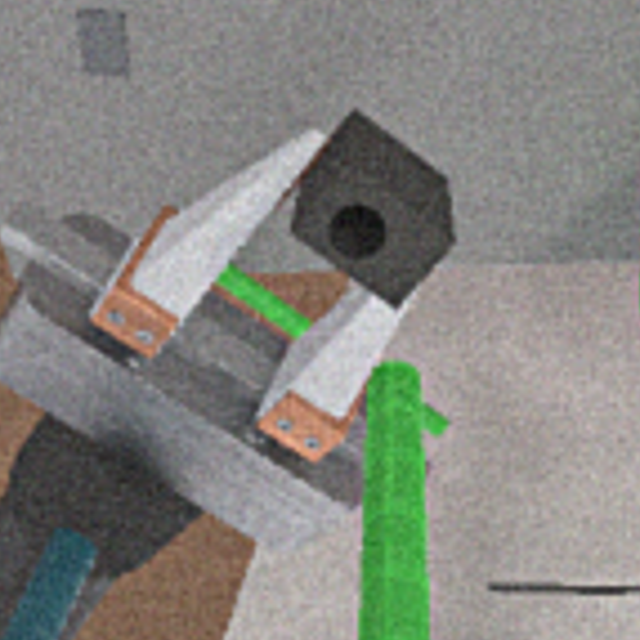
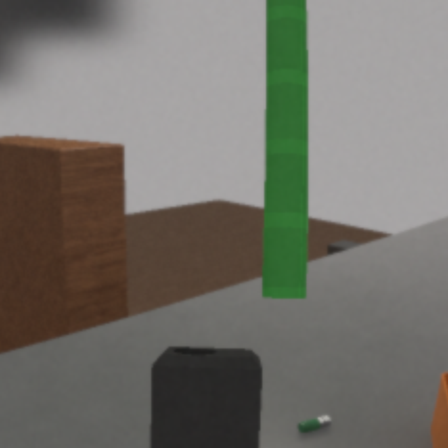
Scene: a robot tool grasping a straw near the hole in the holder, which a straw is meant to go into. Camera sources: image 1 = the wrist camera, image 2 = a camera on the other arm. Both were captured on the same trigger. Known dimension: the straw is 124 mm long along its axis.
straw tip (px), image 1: (394, 383)
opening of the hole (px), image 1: (357, 232)
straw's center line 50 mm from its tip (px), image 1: (394, 542)
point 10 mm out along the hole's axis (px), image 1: (356, 252)
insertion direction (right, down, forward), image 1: [0.01, -0.42, 0.91]
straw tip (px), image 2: (283, 297)
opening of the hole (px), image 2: (194, 351)
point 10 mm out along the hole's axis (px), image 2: (196, 310)
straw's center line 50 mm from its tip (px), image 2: (286, 73)
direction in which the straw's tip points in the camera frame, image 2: [-0.03, 1.00, -0.05]
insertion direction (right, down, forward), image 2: [-0.03, 1.00, -0.05]
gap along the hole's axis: 14.5 mm
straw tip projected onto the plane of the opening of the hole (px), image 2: (281, 363)
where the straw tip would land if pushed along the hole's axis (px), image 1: (394, 347)
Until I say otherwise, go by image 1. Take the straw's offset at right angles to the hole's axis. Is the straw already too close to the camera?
No
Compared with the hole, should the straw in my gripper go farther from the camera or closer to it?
It should go closer to the camera.
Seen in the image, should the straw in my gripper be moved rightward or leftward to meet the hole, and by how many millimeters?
Leftward, 7.5 mm
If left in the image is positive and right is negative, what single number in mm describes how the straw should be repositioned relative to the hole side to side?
+7.5 mm
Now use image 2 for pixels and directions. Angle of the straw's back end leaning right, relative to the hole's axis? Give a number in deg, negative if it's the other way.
0
